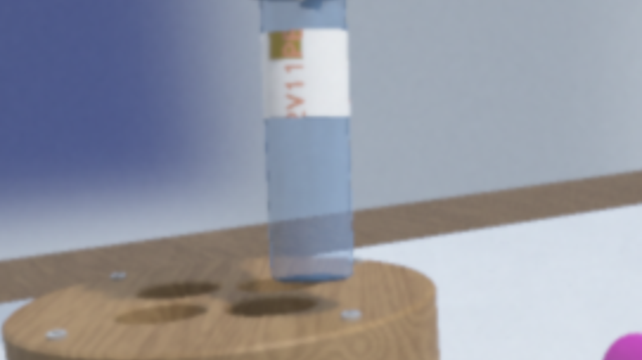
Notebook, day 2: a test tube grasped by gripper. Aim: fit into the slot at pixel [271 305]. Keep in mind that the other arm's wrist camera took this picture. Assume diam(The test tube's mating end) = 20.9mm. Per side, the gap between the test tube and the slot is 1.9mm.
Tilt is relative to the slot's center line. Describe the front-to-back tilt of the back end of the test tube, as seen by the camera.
Leaning away from the camera
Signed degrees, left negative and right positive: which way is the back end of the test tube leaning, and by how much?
+3°
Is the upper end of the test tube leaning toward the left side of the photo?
No
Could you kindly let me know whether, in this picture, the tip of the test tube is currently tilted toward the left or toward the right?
The tip is tilted toward the left.
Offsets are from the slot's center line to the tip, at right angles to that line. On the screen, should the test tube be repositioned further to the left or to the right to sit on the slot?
It should be repositioned further to the left.
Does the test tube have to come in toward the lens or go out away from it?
out
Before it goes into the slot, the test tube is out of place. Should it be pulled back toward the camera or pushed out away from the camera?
Pushed out
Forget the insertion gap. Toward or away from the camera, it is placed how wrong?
Too much toward the camera
